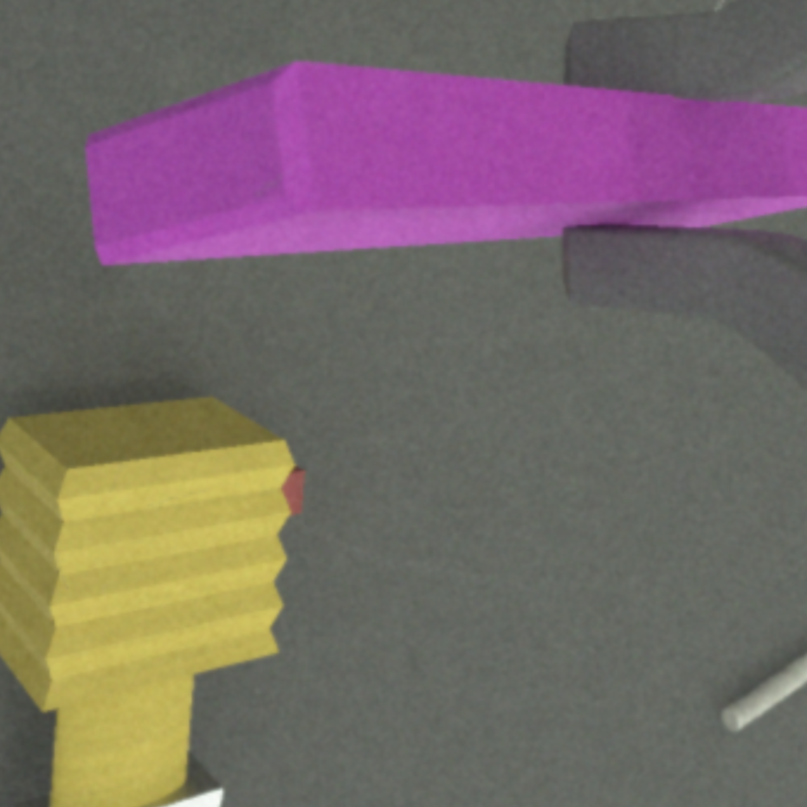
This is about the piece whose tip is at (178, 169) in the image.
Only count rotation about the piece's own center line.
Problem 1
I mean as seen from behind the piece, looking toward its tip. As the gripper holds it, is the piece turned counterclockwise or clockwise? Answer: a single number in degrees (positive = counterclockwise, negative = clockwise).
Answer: -11
